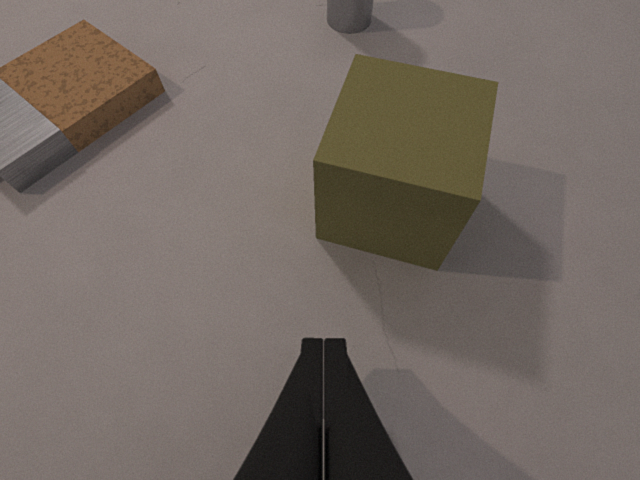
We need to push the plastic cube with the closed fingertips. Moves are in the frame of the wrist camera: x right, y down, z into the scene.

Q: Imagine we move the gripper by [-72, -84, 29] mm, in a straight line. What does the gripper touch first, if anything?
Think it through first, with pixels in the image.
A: Path of the gripper's tip: [323, 367] to [106, 89]
Height above the table: 18 mm to 32 mm
Nothing is in the way.
Answer: Nothing
